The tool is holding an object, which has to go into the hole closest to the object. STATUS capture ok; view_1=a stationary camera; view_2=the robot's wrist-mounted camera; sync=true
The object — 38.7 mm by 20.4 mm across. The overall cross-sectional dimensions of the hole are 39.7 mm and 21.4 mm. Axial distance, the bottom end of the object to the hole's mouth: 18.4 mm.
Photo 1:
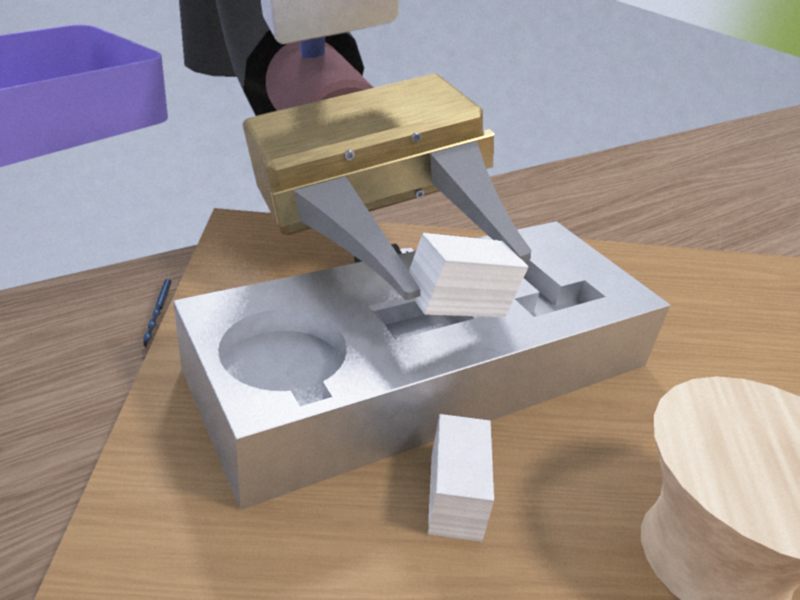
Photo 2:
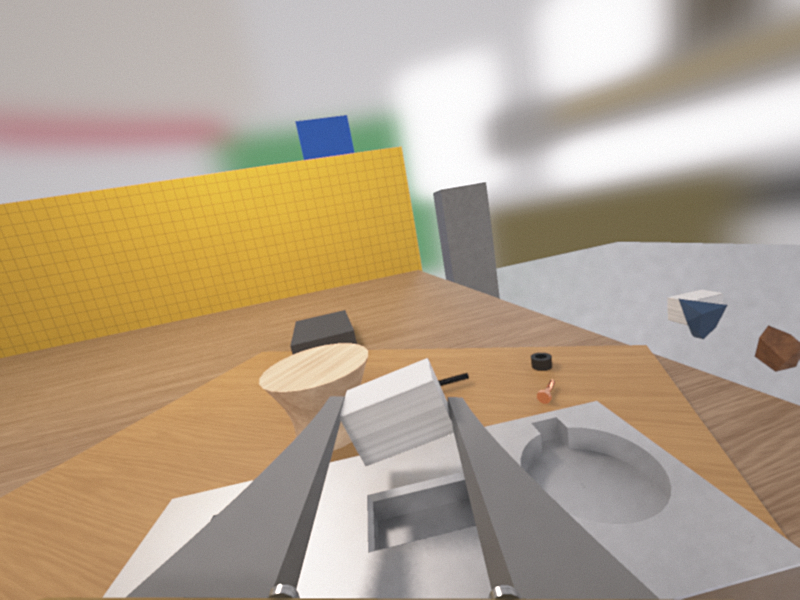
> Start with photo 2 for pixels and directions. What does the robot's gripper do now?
Tilt the object's top 13 degrees to the right, pivoting on its lower end. Turn it 6 degrees anticlockwise, as seen from its top. Move the object 19 mm nearer to the camera. Then guide it straight in.
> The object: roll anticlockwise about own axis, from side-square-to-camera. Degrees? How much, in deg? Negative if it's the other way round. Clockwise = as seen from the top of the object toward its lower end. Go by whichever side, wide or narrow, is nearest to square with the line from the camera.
-14
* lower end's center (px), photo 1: (454, 302)
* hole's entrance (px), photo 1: (425, 311)
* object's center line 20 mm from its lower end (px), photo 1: (472, 259)
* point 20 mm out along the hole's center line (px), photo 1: (430, 273)
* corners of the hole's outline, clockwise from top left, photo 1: (374, 307), (450, 289), (475, 315), (397, 335)
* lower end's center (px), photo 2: (409, 434)
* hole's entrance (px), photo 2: (424, 507)
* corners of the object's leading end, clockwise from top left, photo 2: (369, 435), (448, 404), (456, 432), (365, 467)
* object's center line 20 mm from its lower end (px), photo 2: (390, 394)
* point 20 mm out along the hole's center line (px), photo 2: (415, 462)
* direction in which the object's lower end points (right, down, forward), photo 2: [0.40, 0.89, 0.22]
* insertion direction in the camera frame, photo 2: [0.18, 0.96, 0.22]
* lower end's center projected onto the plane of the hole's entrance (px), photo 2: (416, 471)
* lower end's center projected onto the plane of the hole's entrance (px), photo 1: (448, 337)
